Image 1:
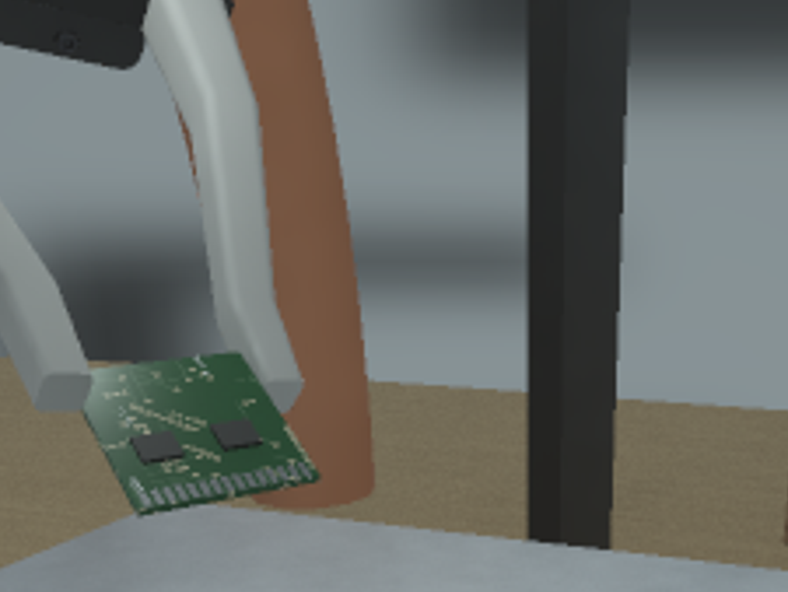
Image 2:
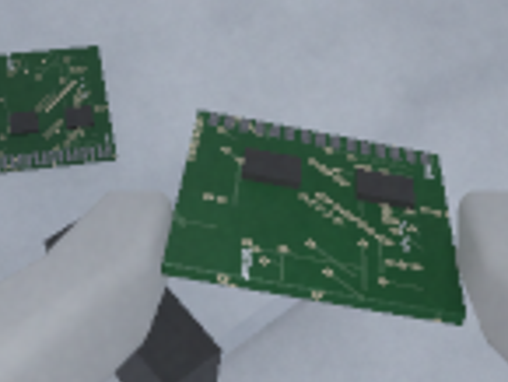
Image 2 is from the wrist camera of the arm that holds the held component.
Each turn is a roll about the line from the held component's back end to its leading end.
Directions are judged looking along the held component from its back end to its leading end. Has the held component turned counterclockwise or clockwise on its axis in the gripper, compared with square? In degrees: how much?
clockwise, 11°
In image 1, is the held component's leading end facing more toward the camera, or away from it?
toward
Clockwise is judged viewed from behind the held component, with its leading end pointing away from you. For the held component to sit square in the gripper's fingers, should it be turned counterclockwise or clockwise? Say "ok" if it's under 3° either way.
counterclockwise
